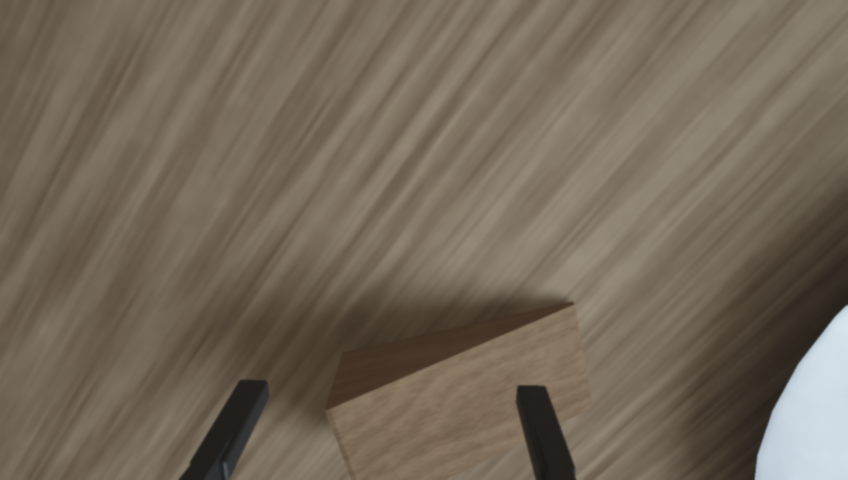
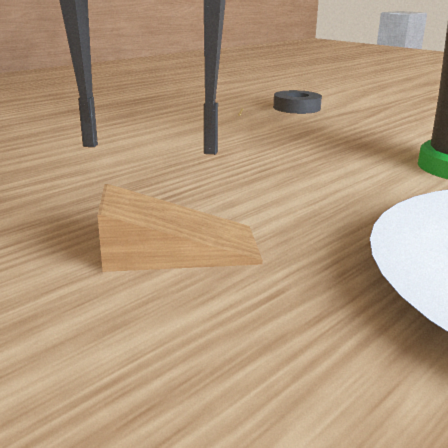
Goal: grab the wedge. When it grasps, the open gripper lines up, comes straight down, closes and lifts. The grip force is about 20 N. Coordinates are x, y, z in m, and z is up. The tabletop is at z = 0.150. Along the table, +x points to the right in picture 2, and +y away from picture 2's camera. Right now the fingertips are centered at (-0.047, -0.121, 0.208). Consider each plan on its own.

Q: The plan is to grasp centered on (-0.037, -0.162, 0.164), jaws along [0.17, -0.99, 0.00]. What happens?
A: It's held firmly, and lifts cleanly.

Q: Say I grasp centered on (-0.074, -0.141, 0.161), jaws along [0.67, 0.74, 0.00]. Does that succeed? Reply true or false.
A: false

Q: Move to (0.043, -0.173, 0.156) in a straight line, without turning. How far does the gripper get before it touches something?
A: About 0.067 m

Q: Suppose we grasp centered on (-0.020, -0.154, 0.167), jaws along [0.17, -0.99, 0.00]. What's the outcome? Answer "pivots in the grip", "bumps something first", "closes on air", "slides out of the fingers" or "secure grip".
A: secure grip

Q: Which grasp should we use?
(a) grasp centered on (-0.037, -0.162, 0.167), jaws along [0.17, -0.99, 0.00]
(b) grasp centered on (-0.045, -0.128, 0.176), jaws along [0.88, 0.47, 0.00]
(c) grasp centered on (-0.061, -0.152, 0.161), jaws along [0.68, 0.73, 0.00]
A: (a)

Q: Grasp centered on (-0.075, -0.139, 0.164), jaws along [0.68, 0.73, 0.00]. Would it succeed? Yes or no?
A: No
